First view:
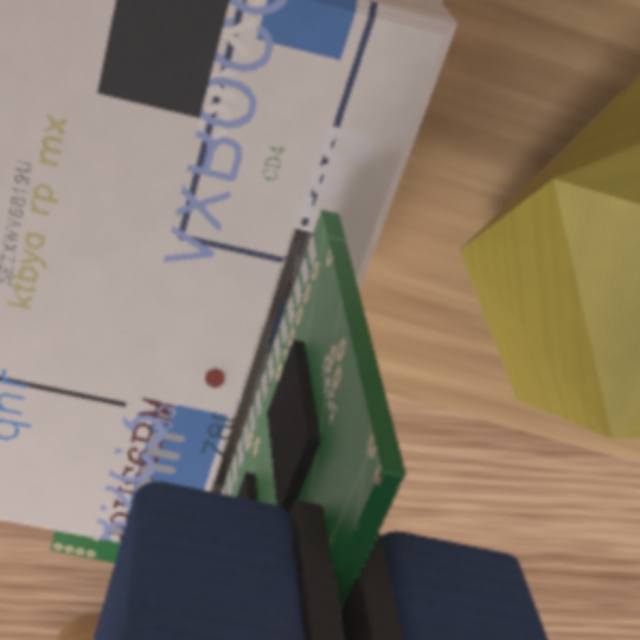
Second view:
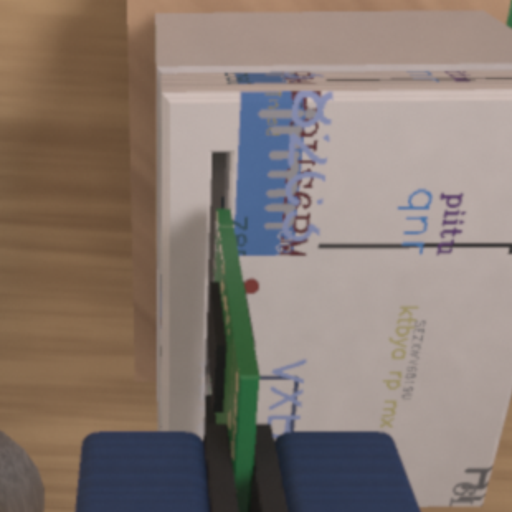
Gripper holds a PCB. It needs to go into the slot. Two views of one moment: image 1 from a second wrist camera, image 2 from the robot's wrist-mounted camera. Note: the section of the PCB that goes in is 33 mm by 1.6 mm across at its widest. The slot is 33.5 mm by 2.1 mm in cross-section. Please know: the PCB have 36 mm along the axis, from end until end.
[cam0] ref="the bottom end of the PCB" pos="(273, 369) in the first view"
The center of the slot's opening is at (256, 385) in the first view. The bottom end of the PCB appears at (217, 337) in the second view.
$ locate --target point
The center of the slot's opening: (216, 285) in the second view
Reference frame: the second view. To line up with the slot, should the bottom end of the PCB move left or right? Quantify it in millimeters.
Right, 0.7 mm
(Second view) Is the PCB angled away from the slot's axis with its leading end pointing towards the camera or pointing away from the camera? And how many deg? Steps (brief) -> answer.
If it were straight, the PCB would be seen about 31° from end-on
It's seen about 29° from end-on
Its back end leans 31 - 29 = 2° towards the camera, so its leading end points away from the camera
Answer: Away, 2°
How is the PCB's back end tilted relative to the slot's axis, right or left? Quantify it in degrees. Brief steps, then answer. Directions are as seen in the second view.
Leading end at (217, 337)
10 mm back along its center line: (221, 381)
If it were straight, that would be at (223, 383)
The difference has a component of 0.8 px left
At about 8.98 px/mm, that's 0.8 / 8.98 = 0.1 mm
Its back end leans asin(0.1 / 10) = 1° that way, so its leading end points right
Answer: Left, 1°
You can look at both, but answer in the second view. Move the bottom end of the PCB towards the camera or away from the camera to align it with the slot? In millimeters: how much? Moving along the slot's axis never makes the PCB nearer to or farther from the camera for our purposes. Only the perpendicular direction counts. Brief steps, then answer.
The second view: leading end at (217, 337), slot at (216, 285)
The first view: leading end at (273, 369), slot at (256, 385)
Let g be the gap along the axis, d the offset away from the second view's camera, and s the offset to the right in the second view
s ≈ -0.7 mm
In the second view it looks 6.2 mm out along the axis: 0.47 g + 0.88 d + 0.01 s = 6.2
In the first view it looks -1.4 mm out along the axis: 0.53 g - 0.83 d - 0.18 s = -1.4
Solving: g = 4.4 mm, d = 4.7 mm
Answer: Towards, 4.7 mm
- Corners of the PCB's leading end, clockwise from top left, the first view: (320, 208), (338, 212), (233, 504), (218, 501)
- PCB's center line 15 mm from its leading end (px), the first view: (285, 468)
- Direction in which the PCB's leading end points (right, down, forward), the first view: [-0.01, -0.59, 0.81]
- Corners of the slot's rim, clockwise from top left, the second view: (212, 153), (231, 153), (220, 397), (204, 397)
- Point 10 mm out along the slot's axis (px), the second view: (222, 327)
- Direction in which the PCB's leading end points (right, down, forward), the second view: [0.02, -0.51, 0.86]
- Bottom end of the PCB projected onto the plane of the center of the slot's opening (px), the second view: (215, 319)
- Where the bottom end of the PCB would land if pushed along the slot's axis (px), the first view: (270, 345)
